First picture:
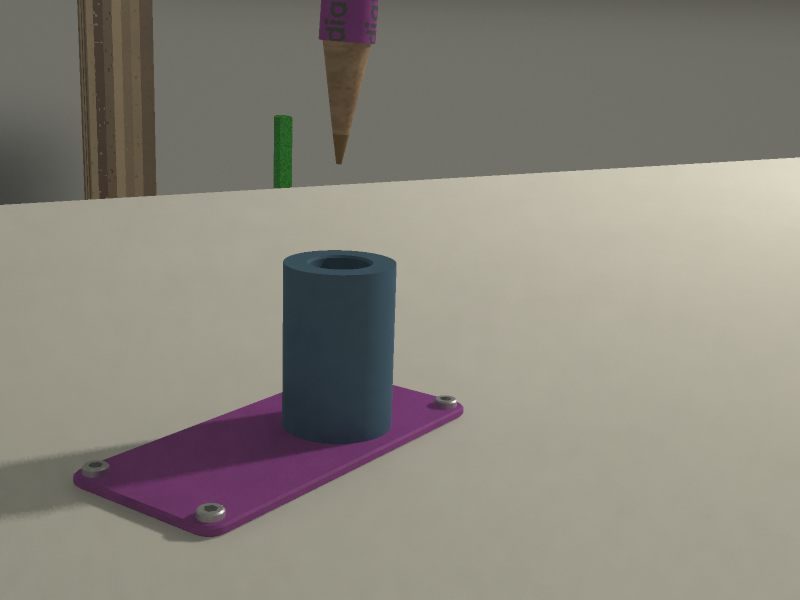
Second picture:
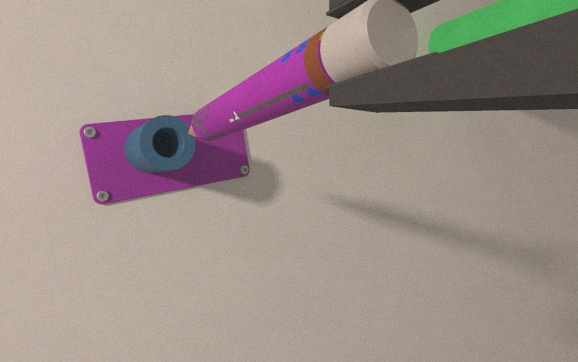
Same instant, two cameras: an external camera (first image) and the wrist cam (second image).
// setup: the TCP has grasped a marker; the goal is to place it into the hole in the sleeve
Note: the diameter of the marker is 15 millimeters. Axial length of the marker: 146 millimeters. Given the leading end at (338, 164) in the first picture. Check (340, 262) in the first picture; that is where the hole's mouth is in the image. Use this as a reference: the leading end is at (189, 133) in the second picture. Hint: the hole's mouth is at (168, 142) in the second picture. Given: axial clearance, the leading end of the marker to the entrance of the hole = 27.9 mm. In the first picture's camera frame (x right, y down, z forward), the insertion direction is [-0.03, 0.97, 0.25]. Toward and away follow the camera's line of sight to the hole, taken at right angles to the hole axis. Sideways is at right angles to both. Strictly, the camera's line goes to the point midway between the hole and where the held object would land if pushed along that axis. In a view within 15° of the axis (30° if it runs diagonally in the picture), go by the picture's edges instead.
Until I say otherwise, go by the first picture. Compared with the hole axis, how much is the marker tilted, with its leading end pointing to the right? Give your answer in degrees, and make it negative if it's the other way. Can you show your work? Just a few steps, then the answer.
Leading end at (338, 164)
30 mm back along its center line: (346, 50)
If it were straight, that would be at (341, 50)
The difference has a component of 5.4 px to the right
At about 3.8 px/mm, that's 5.4 / 3.8 = 1.4 mm
Its rear end leans asin(1.4 / 30) = 3° that way, so its leading end points to the left
Answer: -3

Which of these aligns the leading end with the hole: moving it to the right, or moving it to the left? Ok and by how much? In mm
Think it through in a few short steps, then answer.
Leading end at (338, 164), hole at (340, 262)
Gap along the axis ≈ 27.9 mm
Pushed straight in, it lands at (336, 264)
Its miss has a component of 3.2 px to the left
Scale that way ≈ 3.61 px/mm
Offset = 3.2 / 3.61 = 0.9 mm
Answer: right, 0.9 mm

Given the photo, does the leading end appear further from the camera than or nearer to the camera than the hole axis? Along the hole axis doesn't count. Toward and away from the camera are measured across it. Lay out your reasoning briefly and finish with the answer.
The first picture: leading end at (338, 164), hole at (340, 262)
The second picture: leading end at (189, 133), hole at (168, 142)
Let g be the gap along the axis, d the offset away from the first picture's camera, and s the offset to the right in the first picture
s ≈ -0.9 mm
In the first picture it looks 26.4 mm out along the axis: 0.98 g + 0.22 d = 26.4
In the second picture it looks 11.2 mm out along the axis: 0.28 g - 0.86 d - 0.43 s = 11.2
Solving: g = 27.7 mm, d = -3.5 mm
Answer: nearer
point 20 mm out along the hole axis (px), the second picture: (178, 139)
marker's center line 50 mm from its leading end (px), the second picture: (221, 117)
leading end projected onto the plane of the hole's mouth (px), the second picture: (173, 139)

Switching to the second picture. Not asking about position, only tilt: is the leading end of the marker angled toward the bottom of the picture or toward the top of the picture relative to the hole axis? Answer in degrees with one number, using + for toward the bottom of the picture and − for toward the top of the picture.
2

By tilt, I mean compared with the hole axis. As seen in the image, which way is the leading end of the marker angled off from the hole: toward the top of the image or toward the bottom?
bottom
